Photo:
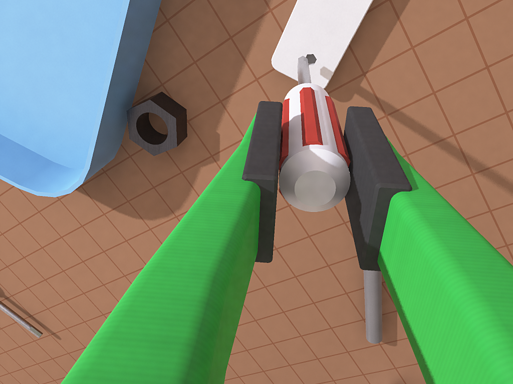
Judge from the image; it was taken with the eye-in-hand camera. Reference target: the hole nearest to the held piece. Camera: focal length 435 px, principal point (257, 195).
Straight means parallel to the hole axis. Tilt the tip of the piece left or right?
Right

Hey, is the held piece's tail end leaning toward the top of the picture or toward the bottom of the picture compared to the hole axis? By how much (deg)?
Up, 1°

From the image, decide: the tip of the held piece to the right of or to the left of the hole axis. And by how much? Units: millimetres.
Left, 2.4 mm

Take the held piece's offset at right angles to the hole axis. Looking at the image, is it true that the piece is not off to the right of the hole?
Yes

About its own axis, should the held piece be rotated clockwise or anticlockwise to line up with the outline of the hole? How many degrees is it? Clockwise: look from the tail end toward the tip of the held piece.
Clockwise, 22°

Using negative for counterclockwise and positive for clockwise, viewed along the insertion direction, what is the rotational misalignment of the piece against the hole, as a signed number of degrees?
-22°

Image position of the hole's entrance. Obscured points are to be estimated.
(310, 59)

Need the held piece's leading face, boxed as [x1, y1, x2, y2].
[297, 55, 307, 66]

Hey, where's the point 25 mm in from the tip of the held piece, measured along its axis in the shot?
(304, 76)

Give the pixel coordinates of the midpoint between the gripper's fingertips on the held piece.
(311, 137)

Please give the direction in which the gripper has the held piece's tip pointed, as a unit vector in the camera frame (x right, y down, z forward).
[0.07, -0.48, 0.87]

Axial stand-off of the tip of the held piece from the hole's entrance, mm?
Unclear from nearly end-on: roughly 0 to 9 mm. A look from the side would help.

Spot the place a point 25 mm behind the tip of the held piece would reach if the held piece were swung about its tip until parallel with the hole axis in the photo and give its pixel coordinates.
(291, 77)

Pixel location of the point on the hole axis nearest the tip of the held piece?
(308, 63)

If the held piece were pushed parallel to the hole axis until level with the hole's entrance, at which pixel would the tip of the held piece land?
(304, 57)
